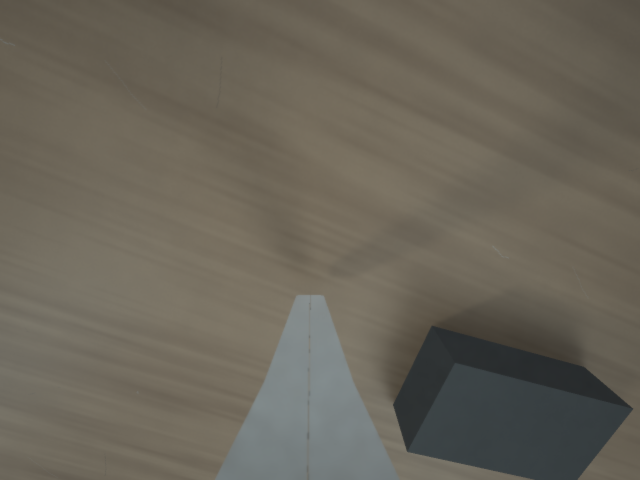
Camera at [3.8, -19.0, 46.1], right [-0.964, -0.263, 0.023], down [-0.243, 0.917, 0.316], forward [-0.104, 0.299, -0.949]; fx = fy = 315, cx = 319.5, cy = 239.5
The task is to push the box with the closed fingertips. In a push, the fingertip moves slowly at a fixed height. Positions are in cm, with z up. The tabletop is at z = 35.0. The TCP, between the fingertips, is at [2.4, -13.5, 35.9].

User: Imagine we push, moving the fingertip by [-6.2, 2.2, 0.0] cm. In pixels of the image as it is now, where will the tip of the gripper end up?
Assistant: [443, 379]

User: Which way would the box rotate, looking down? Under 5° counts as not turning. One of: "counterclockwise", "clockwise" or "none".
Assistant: none
